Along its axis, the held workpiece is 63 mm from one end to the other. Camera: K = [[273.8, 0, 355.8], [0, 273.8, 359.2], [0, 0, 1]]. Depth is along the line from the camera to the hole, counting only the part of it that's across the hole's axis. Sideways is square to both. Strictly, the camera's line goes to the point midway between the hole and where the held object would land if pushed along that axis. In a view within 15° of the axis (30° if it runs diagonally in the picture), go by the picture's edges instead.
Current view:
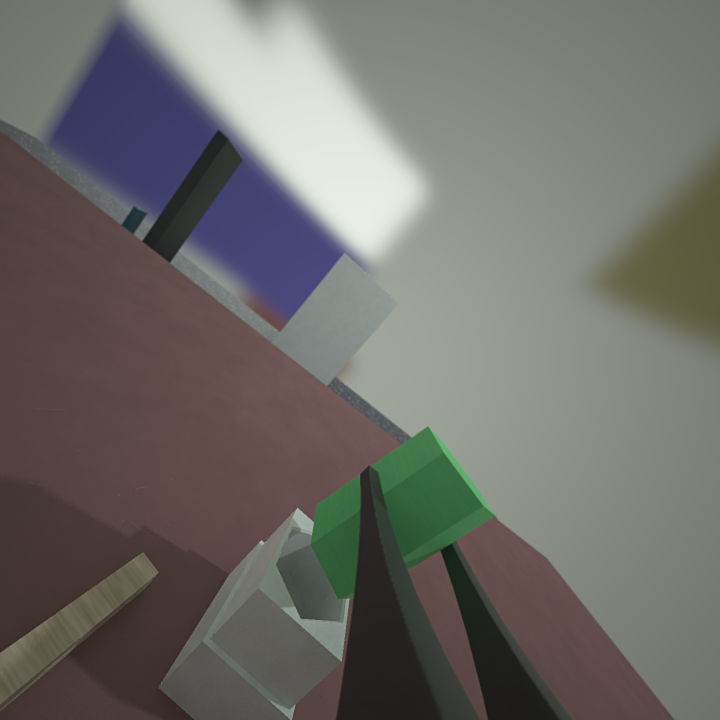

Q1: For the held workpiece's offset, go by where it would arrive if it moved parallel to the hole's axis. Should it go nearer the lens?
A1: No
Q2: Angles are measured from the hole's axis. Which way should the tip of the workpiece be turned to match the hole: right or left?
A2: Right
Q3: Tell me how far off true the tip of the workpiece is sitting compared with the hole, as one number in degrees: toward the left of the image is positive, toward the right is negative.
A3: 10°
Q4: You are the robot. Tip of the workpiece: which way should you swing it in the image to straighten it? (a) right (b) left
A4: a
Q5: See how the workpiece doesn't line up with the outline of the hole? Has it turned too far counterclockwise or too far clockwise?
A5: counterclockwise
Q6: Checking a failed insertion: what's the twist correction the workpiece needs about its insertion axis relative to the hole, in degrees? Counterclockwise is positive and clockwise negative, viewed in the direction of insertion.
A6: -10°
